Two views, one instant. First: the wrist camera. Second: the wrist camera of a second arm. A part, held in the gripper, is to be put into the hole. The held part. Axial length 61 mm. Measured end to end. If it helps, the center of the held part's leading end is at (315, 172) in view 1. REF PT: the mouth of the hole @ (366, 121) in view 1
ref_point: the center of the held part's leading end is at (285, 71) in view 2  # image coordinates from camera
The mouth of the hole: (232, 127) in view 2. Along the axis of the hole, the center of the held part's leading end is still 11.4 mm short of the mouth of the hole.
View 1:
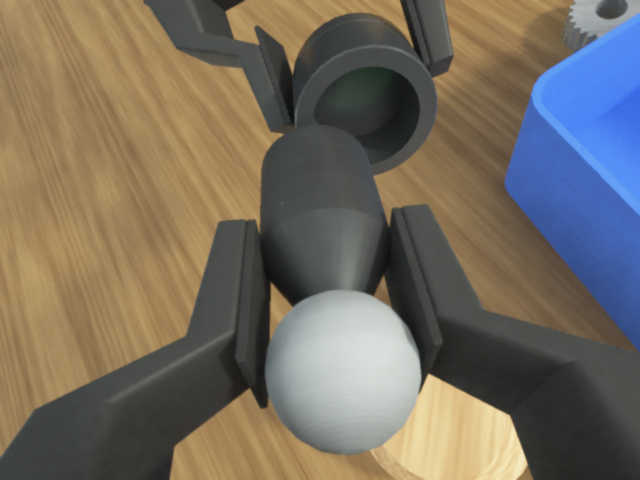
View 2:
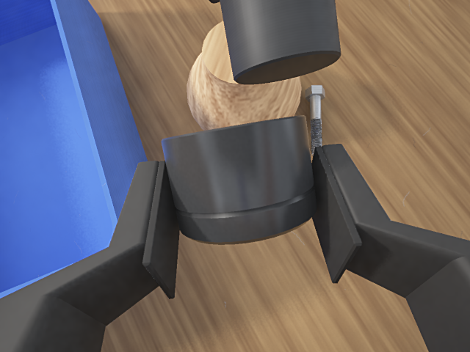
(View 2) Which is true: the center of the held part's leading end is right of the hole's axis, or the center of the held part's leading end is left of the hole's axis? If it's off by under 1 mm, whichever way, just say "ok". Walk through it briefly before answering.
Leading end at (285, 71), hole at (232, 127)
Gap along the axis ≈ 11.4 mm
Pushed straight in, it lands at (291, 117)
Its miss has a component of 59.5 px right
Scale that way ≈ 3.96 px/mm
Offset = 59.5 / 3.96 = 15.0 mm
So: right
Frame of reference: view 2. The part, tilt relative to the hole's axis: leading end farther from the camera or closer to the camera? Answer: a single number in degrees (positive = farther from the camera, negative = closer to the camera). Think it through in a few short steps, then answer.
Leading end at (285, 71)
10 mm back along its center line: (279, 29)
If it were straight, that would be at (279, 28)
The difference has a component of 0.1 px farther from the camera
At about 1.51 px/mm, that's 0.1 / 1.51 = 0.1 mm
Its back end leans asin(0.1 / 10) = 1° that way, so its leading end points closer to the camera
So: -1
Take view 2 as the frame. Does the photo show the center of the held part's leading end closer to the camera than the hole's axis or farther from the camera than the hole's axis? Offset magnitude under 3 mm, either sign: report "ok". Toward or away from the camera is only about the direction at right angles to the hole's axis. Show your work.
View 2: leading end at (285, 71), hole at (232, 127)
View 1: leading end at (315, 172), hole at (366, 121)
Let g be the gap along the axis, d the offset away from view 2's camera, and s the offset to the right in view 2
s ≈ 15.0 mm
In view 2 it looks 11.4 mm out along the axis: 1.0 g - 0.02 d = 11.4
In view 1 it looks 6.9 mm out along the axis: 0.52 g + 0.85 d - 0.05 s = 6.9
Solving: g = 11.4 mm, d = 2.0 mm
So: ok
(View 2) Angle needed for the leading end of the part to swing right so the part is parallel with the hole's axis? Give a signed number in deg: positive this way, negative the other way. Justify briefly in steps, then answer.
Leading end at (285, 71)
10 mm back along its center line: (279, 29)
If it were straight, that would be at (279, 28)
The difference has a component of 0.6 px left
At about 4.23 px/mm, that's 0.6 / 4.23 = 0.1 mm
Its back end leans asin(0.1 / 10) = 1° that way, so its leading end points right
So: -1
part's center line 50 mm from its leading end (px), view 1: (342, 373)
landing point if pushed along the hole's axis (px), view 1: (312, 146)
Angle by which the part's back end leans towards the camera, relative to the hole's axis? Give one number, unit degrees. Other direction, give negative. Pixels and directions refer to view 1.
0
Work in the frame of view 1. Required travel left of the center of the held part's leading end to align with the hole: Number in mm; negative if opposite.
-14.8
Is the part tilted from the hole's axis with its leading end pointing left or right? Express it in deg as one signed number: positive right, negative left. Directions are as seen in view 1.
-1
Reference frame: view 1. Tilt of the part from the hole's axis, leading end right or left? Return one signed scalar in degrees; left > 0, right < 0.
1
